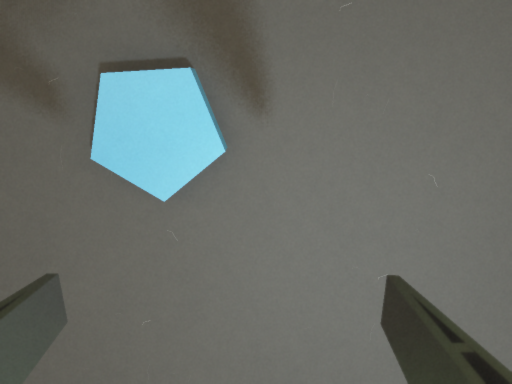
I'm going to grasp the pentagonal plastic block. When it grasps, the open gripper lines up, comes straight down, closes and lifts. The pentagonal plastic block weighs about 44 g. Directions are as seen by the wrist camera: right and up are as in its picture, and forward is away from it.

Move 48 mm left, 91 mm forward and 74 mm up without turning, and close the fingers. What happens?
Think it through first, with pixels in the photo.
Open fingertips: (70, 111) and (232, 112)
Their height above the table: 8 mm
Way in: clear.
The fingers overlap it by 5 mm from their tips.
Width at the pads: 65 mm
Once gripped, the pads press on it about 20° from head-on.
Weight: about 44 g
Center of mass: (157, 131), 11 mm horizontally from the middle of where it's gripped
The pads can hold that.
Answer: It's held firmly, and lifts cleanly.

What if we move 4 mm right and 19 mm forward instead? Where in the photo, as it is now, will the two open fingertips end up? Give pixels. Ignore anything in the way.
(107, 280) and (375, 282)

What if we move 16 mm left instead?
(6, 298) and (326, 300)

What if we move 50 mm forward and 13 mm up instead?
(129, 232) and (339, 232)

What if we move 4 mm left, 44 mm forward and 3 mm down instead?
(115, 270) and (333, 272)

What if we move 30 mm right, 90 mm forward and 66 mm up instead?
(213, 124) and (377, 124)

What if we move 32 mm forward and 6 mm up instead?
(111, 255) and (351, 256)

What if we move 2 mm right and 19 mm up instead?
(71, 228) and (391, 229)
